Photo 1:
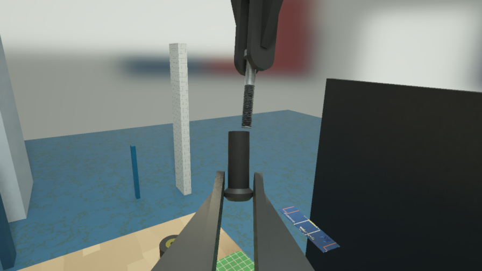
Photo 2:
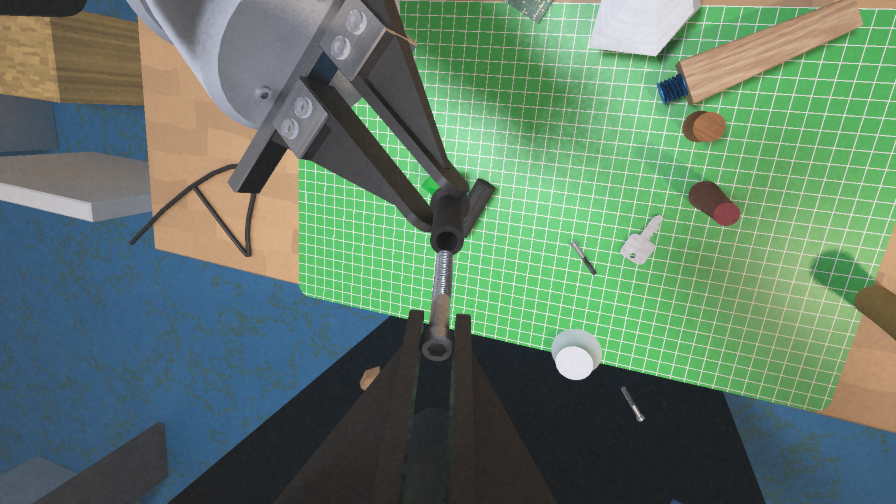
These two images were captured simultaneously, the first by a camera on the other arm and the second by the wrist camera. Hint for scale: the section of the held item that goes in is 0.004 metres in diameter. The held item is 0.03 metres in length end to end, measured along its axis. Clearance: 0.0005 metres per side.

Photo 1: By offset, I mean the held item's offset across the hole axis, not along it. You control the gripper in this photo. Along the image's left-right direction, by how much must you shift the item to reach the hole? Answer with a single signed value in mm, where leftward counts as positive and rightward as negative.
+2.7 mm
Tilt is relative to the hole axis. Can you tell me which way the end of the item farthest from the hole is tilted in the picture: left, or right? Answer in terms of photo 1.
Right
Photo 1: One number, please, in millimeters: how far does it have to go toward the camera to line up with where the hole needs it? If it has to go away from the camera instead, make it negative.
+1.8 mm
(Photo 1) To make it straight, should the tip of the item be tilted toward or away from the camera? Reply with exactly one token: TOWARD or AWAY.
AWAY
